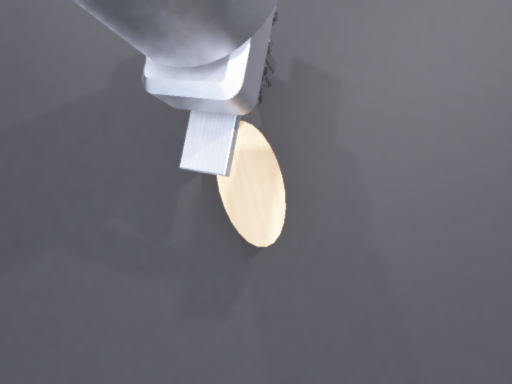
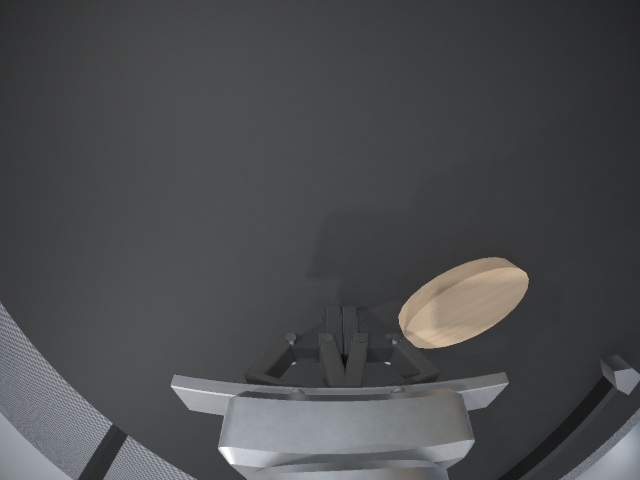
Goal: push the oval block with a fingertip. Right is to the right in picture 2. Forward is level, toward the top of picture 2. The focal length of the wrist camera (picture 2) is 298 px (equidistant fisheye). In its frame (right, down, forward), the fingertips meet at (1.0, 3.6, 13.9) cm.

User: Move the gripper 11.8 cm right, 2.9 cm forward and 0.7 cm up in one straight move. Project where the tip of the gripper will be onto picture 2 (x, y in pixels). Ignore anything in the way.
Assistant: (559, 260)

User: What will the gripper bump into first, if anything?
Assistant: The oval block

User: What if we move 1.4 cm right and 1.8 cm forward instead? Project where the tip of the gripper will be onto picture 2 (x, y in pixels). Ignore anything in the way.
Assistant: (371, 282)
